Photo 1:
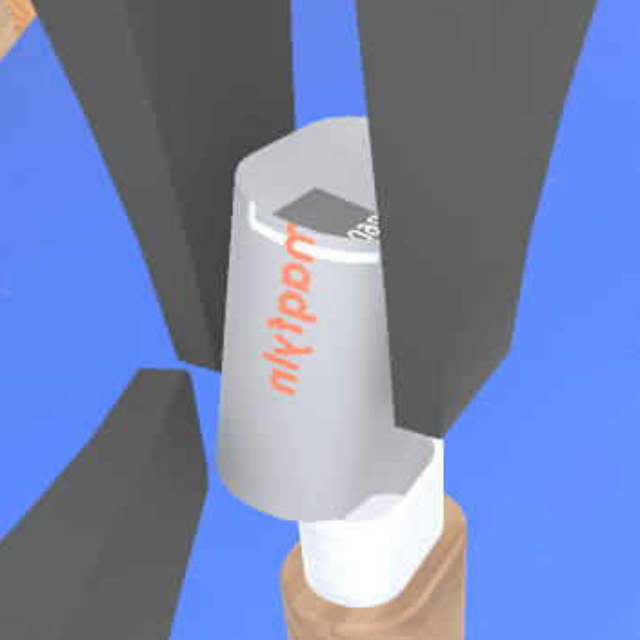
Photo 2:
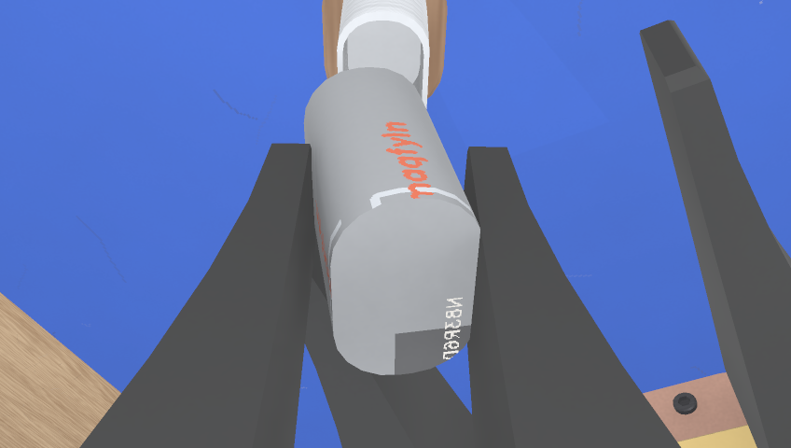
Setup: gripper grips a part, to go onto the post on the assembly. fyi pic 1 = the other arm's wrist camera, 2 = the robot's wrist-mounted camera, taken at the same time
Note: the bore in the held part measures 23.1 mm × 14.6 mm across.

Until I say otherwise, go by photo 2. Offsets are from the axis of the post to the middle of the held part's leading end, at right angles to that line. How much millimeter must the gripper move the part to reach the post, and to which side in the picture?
2 mm to the right

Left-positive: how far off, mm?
2 mm

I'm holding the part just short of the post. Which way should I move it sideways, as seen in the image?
Right.

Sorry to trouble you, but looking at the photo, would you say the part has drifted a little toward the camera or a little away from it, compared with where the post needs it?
away

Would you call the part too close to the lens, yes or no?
No

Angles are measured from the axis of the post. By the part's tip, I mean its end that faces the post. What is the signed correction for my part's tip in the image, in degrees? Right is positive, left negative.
10°

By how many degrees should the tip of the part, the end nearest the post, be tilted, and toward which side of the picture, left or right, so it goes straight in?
10° to the right

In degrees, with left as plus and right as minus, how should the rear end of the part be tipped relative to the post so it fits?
+10°

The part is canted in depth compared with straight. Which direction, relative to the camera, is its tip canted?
Away from the camera

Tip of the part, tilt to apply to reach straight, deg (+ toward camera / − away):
4°

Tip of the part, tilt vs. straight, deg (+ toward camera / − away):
-4°
